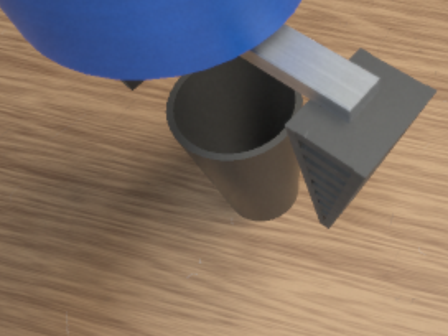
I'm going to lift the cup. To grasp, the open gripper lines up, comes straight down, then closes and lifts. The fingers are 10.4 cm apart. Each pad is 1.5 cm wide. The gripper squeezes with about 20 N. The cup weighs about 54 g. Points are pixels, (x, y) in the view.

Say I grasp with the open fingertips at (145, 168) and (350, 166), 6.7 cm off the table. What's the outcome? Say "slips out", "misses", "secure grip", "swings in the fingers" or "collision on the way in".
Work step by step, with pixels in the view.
Way in: clear.
The fingers overlap it by 2.6 cm from their tips.
Width at the pads: 5.8 cm
Once gripped, the pads press on it about 20° from head-on.
Weight: about 54 g
Center of mass: (251, 153), 2.3 cm horizontally from the middle of where it's gripped
The pads can hold that.
Answer: secure grip
